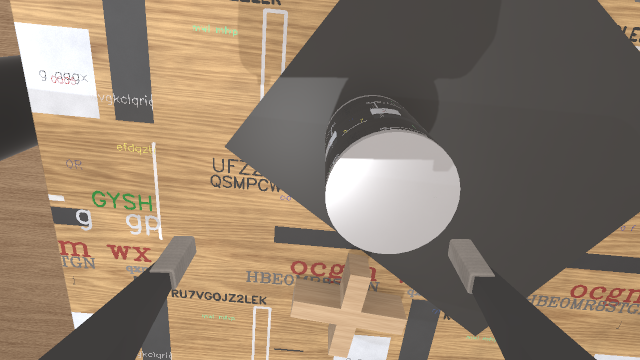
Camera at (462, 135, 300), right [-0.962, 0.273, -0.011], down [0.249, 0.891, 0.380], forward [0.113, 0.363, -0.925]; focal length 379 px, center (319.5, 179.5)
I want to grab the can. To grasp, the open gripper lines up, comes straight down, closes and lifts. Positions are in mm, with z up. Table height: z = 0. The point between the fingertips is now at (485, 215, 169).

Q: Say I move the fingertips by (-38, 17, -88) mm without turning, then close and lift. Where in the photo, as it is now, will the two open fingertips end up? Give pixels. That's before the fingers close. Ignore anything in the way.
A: (307, 177) and (470, 179)

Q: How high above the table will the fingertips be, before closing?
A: 80 mm

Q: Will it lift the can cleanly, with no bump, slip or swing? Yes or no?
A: Yes

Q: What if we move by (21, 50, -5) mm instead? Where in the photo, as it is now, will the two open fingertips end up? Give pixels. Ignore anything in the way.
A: (198, 336) and (415, 339)

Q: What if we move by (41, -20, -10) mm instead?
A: (95, 214) and (336, 217)

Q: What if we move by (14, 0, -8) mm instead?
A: (172, 241) and (410, 244)

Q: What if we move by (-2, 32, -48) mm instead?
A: (250, 244) and (434, 246)
